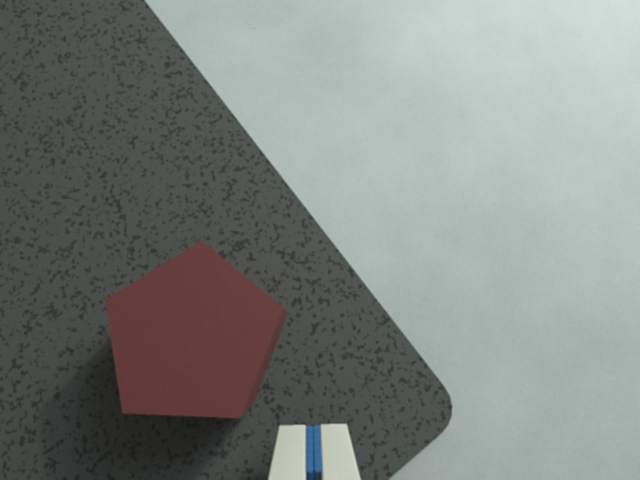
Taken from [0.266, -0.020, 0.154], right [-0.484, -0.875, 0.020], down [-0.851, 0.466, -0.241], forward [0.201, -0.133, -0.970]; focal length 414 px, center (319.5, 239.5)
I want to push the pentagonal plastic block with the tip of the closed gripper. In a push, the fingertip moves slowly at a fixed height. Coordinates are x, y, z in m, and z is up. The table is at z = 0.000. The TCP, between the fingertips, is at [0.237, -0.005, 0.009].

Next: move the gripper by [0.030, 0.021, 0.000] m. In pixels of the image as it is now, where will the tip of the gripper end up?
[211, 393]

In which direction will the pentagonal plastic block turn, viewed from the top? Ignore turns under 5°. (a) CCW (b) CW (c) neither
b
